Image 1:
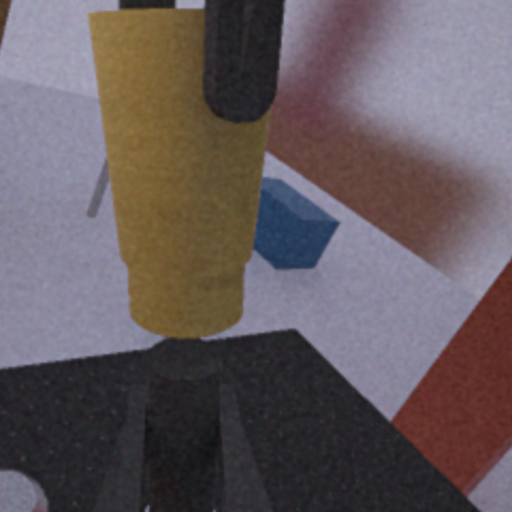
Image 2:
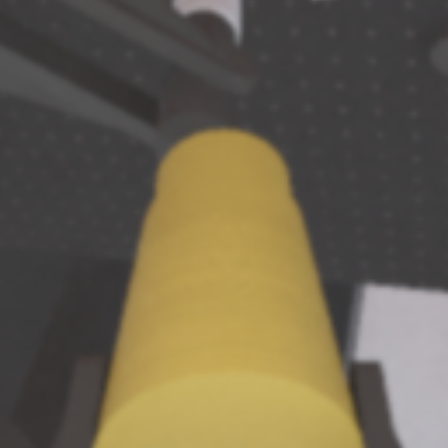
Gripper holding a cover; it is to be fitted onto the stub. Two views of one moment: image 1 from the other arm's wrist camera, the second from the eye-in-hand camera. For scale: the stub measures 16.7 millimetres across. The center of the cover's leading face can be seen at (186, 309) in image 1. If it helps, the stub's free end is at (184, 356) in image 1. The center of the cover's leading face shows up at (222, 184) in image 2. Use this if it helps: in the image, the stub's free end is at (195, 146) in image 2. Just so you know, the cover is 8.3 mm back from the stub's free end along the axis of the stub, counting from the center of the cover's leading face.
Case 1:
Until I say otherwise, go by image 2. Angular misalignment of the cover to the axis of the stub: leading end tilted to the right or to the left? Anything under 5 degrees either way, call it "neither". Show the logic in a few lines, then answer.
Leading end at (222, 184)
50 mm back along its center line: (227, 388)
If it were straight, that would be at (215, 390)
The difference has a component of 11.4 px to the right
At about 6.69 px/mm, that's 11.4 / 6.69 = 1.7 mm
Its tail end leans asin(1.7 / 50) = 2° that way, so its leading end points to the left
So: neither
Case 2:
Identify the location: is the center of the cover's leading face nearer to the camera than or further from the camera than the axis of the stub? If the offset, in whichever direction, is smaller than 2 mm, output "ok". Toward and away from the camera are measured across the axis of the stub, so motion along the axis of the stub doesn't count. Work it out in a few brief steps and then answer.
Image 2: leading end at (222, 184), stub at (195, 146)
Image 1: leading end at (186, 309), stub at (184, 356)
Let g be the gap along the axis, d the offset away from image 2's camera, and s the offset to the right in image 2
s ≈ 6.0 mm
In image 2 it looks 7.0 mm out along the axis: 0.58 g + 0.82 d - 0.02 s = 7.0
In image 1 it looks 10.6 mm out along the axis: 0.82 g + 0.23 d + 0.52 s = 10.6
Solving: g = 8.3 mm, d = 2.8 mm
So: Further
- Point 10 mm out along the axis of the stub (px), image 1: (185, 317)
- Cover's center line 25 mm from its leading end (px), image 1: (185, 205)
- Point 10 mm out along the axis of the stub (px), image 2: (192, 176)
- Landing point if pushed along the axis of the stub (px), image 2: (223, 159)
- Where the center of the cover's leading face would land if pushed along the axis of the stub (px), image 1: (185, 340)
